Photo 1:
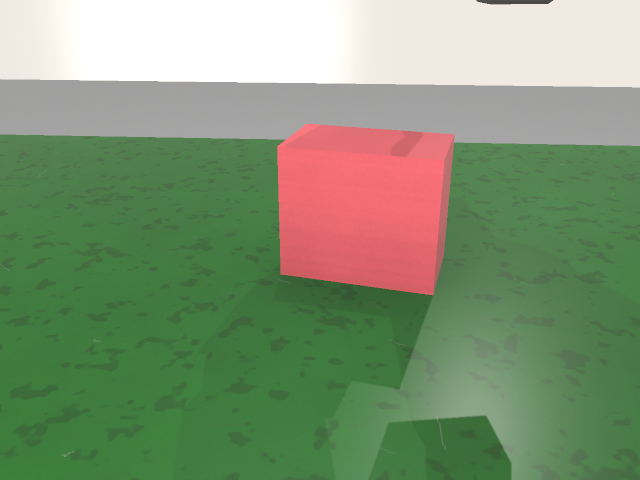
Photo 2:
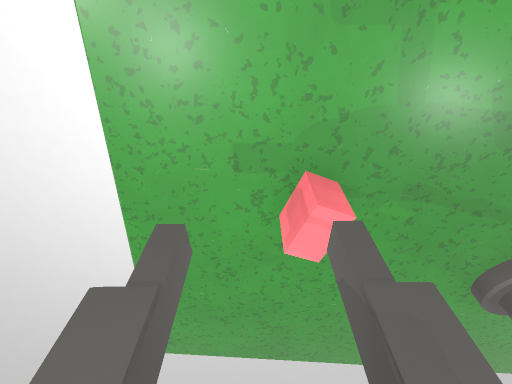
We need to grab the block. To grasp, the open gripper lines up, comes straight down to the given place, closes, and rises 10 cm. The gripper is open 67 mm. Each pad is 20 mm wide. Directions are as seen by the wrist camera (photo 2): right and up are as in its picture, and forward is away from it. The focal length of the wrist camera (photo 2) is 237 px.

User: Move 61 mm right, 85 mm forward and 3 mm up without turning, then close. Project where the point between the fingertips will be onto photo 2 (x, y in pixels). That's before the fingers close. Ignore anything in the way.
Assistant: [330, 214]

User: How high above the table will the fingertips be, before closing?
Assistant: 13 mm

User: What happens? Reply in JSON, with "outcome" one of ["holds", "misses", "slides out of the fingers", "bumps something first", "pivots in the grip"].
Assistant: {"outcome": "bumps something first"}

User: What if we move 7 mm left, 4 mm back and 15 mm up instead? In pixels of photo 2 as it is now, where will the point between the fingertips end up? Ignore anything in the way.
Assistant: [244, 205]

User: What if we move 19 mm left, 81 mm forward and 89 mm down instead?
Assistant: [234, 326]
